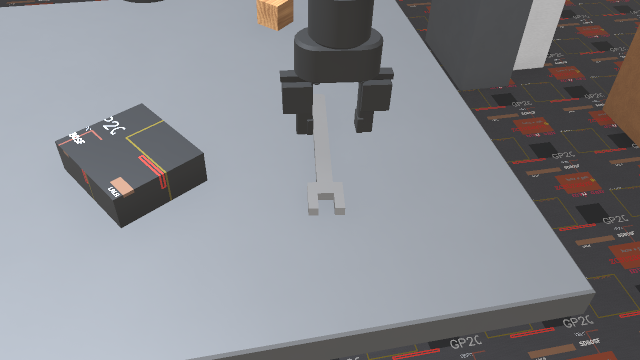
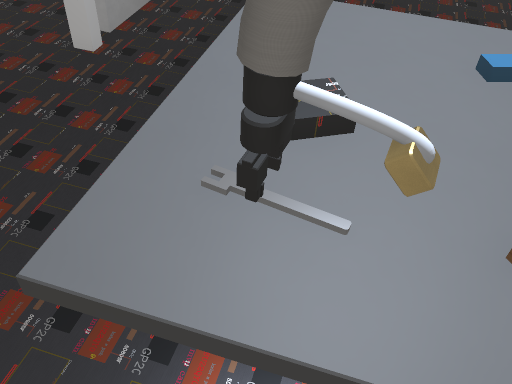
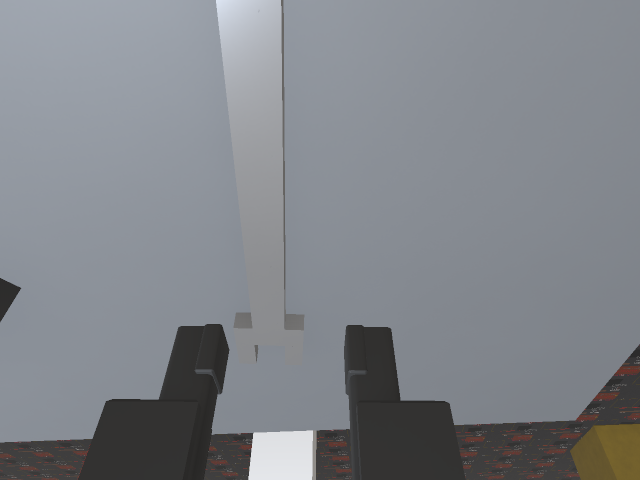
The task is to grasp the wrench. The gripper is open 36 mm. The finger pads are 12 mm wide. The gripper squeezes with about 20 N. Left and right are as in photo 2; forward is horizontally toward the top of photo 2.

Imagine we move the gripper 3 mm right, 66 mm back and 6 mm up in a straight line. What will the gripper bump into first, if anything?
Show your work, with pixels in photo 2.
Path of the gripper's tip: (263, 180) to (268, 227)
Height above the table: 34 mm to 39 mm
Nothing is in the way.
Answer: Nothing
